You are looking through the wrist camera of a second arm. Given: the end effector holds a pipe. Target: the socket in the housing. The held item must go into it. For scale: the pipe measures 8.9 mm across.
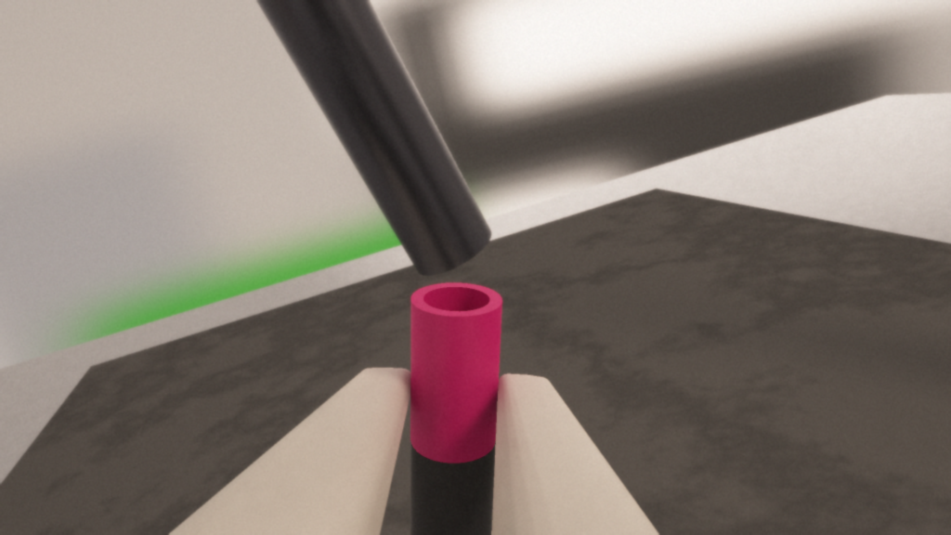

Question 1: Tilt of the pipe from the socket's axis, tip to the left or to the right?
Right
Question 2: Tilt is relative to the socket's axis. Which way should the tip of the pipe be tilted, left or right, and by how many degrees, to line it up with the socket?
Left, 28 degrees
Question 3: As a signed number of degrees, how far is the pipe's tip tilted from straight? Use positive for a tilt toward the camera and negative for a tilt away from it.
-7°
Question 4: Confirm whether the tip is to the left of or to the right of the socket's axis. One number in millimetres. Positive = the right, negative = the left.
-0.5
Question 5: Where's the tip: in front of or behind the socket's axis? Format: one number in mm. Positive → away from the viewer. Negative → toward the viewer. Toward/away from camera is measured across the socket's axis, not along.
-21.6
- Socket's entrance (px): (456, 298)
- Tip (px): (453, 250)
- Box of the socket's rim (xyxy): [423, 286, 489, 311]
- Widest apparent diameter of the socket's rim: 66 px
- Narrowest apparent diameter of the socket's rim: 24 px
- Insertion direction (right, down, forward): [-0.03, 0.95, 0.32]
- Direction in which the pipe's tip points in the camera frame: [0.44, 0.80, 0.40]
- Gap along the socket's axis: 13.9 mm
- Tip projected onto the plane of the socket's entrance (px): (451, 369)
